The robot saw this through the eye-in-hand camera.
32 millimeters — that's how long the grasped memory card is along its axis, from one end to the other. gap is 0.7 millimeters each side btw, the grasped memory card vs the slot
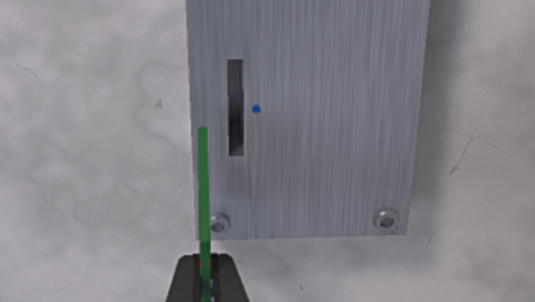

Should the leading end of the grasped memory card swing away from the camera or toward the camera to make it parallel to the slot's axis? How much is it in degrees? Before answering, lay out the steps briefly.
If it were straight, the grasped memory card would be seen about 35° from end-on
It's seen about 44° from end-on
Its back end leans 44 - 35 = 9° away from the camera, so its leading end points toward the camera
Final answer: 9° away
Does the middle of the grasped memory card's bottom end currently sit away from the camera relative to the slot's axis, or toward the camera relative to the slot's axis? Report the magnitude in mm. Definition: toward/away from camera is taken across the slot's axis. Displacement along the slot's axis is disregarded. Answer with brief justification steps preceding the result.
Leading end at (203, 166), slot at (235, 109)
Gap along the axis ≈ 6.9 mm
Pushed straight in, it lands at (203, 149)
Its miss has a component of 38.0 px away from the camera
Scale that way ≈ 3.71 px/mm
Offset = 38.0 / 3.71 = 10.2 mm
Final answer: 10.2 mm away
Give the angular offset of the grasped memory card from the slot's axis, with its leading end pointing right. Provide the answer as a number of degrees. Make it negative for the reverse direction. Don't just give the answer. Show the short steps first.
Leading end at (203, 166)
30 mm back along its center line: (206, 275)
If it were straight, that would be at (207, 258)
The difference has a component of 2.9 px left
At about 5.17 px/mm, that's 2.9 / 5.17 = 0.6 mm
Its back end leans asin(0.6 / 30) = 1° that way, so its leading end points right
Final answer: 1
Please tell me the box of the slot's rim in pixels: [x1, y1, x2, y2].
[227, 59, 244, 156]
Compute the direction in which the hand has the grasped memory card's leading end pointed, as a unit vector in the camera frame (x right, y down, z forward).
[0.02, -0.58, 0.81]
